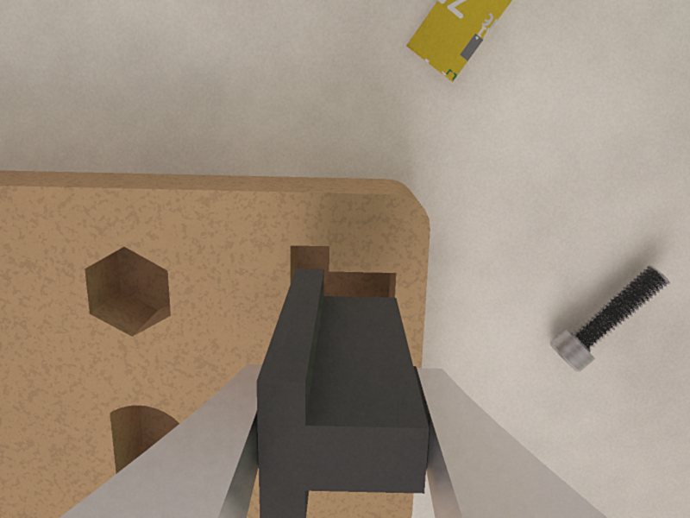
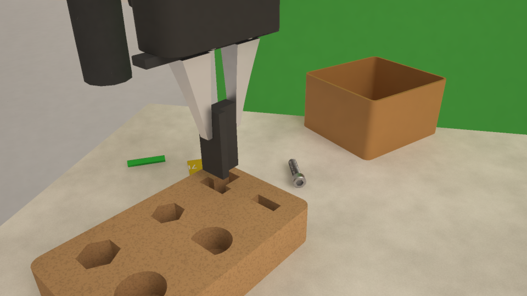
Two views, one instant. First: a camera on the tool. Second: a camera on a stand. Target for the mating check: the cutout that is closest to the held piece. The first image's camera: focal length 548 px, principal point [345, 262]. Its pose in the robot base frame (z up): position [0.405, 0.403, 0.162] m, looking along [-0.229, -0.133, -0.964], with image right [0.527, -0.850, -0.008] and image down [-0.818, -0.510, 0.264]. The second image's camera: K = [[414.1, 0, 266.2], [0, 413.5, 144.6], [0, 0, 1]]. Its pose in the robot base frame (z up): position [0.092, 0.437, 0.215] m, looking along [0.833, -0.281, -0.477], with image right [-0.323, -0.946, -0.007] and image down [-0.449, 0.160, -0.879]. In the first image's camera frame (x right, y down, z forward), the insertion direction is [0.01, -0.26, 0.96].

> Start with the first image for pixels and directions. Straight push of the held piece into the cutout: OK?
Yes. It's lined up and straight, so push it straight in.
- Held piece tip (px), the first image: [345, 317]
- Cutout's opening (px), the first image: [342, 297]
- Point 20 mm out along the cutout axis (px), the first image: [341, 327]
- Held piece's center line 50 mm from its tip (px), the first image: [342, 442]
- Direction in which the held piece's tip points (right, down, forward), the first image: [0.01, -0.26, 0.96]
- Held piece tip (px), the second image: [223, 168]
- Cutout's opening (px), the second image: [222, 180]
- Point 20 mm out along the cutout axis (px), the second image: [221, 159]
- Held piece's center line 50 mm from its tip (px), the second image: [219, 110]
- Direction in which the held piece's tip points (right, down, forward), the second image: [0.01, 0.88, 0.48]
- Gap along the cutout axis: 11.4 mm
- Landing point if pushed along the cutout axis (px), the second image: [224, 180]
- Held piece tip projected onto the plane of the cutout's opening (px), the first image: [346, 301]
